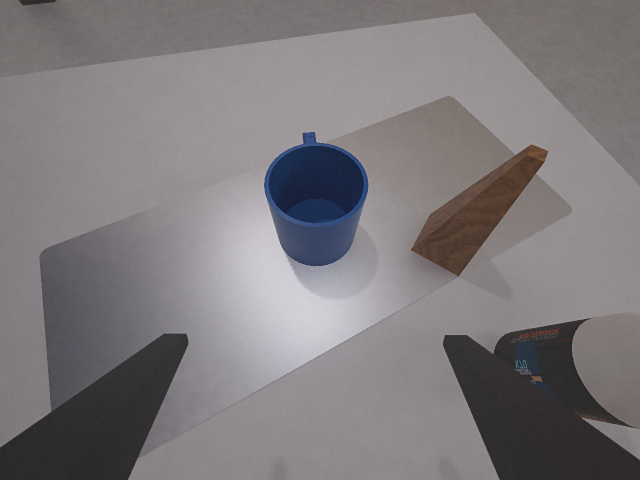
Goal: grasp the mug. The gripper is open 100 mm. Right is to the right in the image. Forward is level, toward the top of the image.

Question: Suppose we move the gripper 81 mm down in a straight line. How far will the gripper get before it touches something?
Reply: All the way
